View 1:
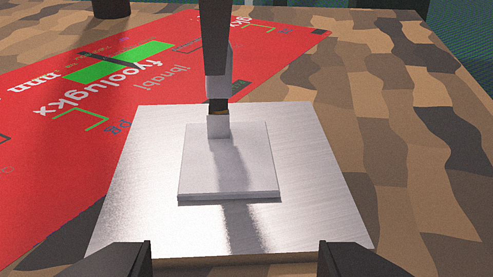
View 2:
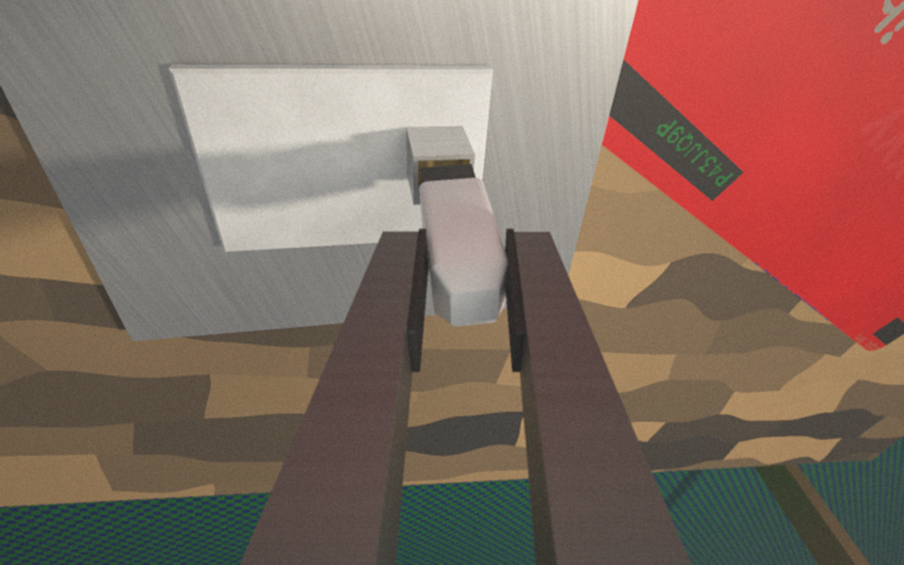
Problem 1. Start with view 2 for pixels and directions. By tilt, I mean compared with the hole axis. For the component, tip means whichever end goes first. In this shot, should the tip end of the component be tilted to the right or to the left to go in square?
It should be tilted to the left.
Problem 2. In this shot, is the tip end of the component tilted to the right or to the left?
It's tilted to the right.
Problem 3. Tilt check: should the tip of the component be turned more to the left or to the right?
left
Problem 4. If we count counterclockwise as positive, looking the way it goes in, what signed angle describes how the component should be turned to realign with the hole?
-4°
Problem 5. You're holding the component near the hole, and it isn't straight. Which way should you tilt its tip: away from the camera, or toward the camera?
away
